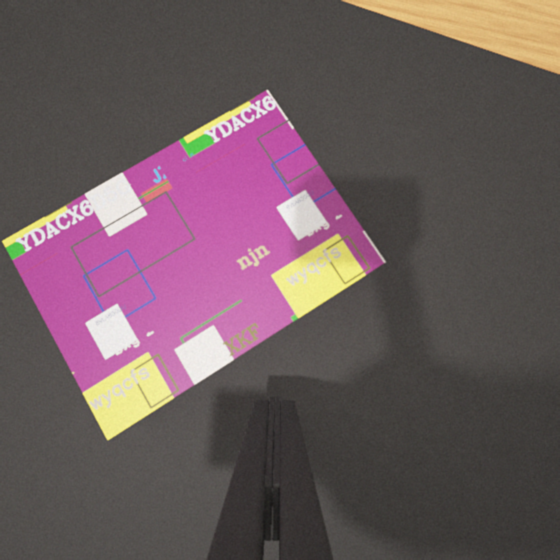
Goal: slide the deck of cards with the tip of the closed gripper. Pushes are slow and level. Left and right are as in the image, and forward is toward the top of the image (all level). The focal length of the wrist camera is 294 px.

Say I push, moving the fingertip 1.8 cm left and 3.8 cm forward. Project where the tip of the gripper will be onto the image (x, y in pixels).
(220, 299)

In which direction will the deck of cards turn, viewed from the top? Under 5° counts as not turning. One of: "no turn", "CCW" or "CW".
no turn

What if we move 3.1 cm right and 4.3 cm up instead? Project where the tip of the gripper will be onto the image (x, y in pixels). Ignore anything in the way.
(447, 500)

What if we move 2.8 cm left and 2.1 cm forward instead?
(191, 350)

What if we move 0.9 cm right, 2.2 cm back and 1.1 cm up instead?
(305, 516)

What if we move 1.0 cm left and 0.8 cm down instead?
(245, 410)
